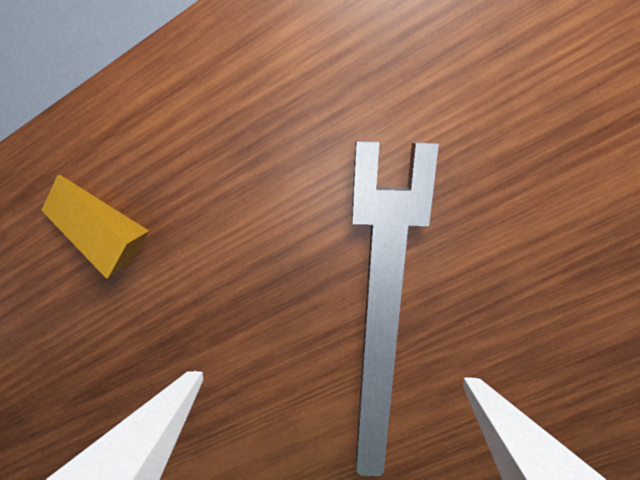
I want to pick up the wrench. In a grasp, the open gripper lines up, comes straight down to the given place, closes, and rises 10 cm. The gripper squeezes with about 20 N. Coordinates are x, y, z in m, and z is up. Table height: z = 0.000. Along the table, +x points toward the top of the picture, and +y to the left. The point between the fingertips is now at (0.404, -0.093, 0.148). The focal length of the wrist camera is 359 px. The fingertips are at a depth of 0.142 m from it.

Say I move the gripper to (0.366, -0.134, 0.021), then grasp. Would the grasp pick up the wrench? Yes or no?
No

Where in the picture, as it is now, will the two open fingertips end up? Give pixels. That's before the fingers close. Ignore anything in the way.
(317, 307) and (454, 310)

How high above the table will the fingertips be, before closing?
0.021 m

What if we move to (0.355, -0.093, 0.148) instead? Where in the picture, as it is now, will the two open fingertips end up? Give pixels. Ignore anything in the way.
(213, 467) and (449, 475)

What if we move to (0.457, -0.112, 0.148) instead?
(239, 250) and (537, 254)
